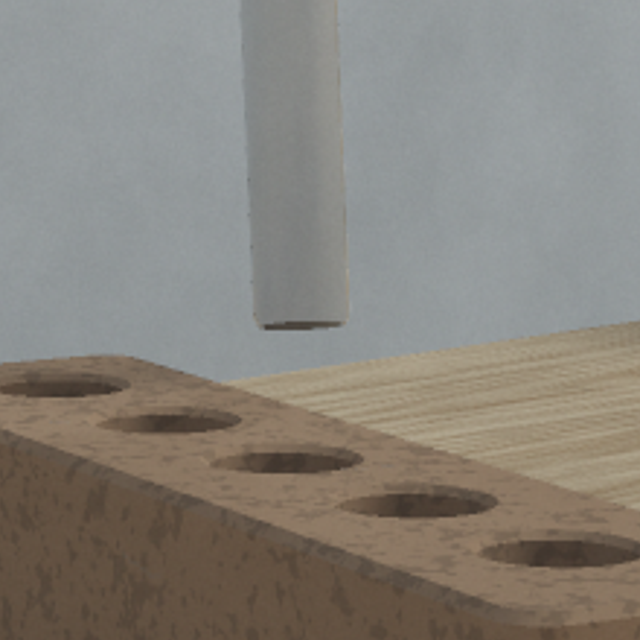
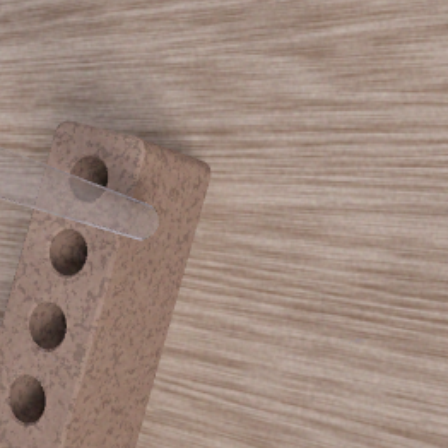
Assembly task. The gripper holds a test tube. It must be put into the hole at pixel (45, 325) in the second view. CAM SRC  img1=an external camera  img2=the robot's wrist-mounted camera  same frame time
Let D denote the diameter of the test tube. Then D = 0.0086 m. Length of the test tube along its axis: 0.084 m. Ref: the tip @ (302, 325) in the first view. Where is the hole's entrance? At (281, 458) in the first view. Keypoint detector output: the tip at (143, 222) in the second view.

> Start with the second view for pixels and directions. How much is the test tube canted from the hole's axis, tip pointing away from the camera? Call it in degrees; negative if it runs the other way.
0

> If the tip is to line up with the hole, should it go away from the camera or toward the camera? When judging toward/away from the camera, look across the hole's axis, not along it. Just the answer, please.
away

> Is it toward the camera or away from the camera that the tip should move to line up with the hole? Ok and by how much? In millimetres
away, 29.4 mm
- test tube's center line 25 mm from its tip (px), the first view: (290, 42)
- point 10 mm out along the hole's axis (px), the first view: (282, 332)
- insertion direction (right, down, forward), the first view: [-0.01, 0.99, 0.12]
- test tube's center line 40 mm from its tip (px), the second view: (41, 187)
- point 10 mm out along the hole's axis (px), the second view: (21, 326)
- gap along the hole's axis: 4.4 mm
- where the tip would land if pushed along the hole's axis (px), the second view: (152, 223)
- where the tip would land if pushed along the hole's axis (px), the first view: (301, 374)

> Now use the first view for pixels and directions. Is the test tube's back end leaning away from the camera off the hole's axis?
yes

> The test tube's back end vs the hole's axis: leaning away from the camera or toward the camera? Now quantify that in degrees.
away, 3°

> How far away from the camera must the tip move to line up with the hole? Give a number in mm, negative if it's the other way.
-39.1

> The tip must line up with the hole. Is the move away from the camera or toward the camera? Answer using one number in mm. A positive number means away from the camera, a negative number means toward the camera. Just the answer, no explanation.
-39.1
